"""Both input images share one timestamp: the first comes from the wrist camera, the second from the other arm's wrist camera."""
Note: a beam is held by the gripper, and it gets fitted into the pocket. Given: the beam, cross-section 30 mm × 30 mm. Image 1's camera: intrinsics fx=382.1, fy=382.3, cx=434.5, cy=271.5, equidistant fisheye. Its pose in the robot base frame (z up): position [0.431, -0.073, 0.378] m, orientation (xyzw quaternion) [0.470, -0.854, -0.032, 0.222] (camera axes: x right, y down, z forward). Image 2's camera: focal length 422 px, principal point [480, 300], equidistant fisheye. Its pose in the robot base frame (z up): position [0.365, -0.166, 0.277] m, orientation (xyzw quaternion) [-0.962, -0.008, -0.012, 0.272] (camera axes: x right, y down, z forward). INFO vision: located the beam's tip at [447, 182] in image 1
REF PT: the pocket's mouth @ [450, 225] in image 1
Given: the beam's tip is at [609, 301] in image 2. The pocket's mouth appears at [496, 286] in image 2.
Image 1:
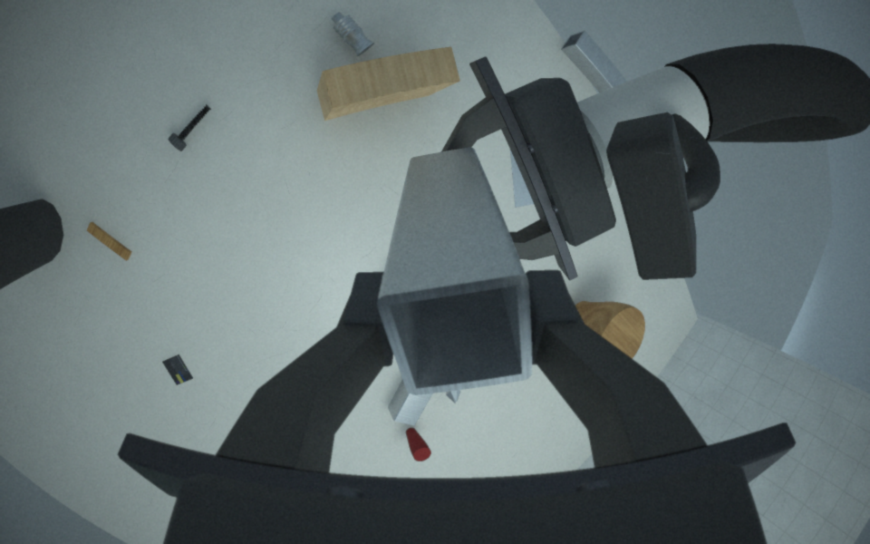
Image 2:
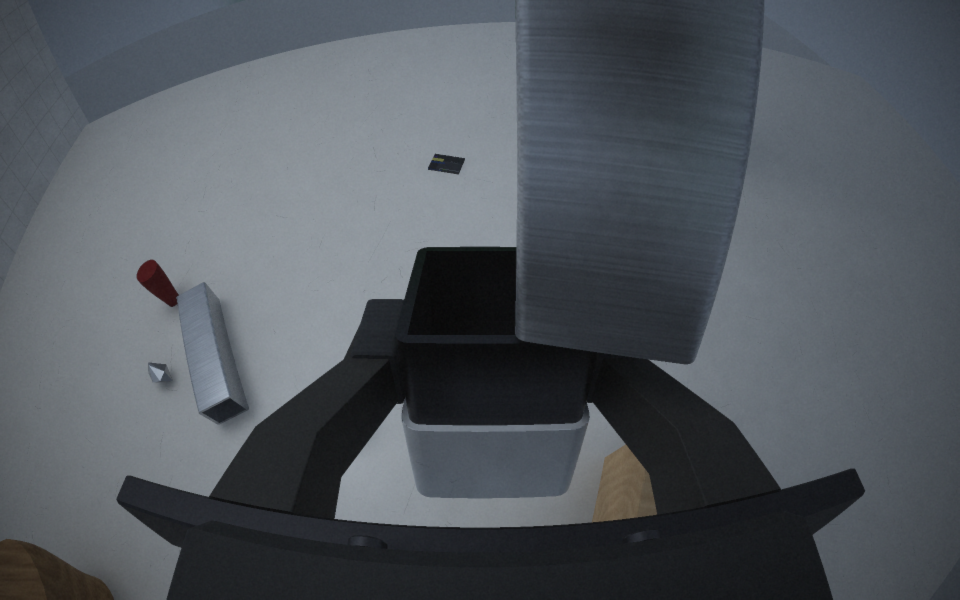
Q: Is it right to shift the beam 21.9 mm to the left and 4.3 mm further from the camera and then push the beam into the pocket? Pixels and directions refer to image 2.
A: Not yet. Twist the beam 17 deg anticlockwise, as seen from its back end. Then make that move, and slide it straight in.

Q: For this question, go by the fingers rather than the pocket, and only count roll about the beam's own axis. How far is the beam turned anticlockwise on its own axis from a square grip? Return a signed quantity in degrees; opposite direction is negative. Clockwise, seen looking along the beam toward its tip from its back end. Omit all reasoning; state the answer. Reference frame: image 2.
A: 9
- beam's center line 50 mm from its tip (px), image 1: [451, 228]
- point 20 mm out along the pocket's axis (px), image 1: [451, 242]
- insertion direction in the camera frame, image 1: [0.02, -0.49, 0.87]
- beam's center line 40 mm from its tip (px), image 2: [633, 74]
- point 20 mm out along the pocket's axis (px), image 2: [498, 189]
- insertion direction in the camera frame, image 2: [0.00, 0.83, 0.55]
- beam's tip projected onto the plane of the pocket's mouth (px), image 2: [607, 310]
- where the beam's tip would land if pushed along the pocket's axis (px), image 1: [447, 181]

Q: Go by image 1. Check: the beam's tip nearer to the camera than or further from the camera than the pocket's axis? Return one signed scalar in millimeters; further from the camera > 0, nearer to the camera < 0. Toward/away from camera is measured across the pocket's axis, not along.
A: -22.3

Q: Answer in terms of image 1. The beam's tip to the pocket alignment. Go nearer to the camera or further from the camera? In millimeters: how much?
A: further, 22.3 mm

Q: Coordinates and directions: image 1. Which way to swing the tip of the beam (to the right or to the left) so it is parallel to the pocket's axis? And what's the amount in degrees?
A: right, 1 deg

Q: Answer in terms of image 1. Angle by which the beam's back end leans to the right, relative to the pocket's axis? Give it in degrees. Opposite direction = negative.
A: 1
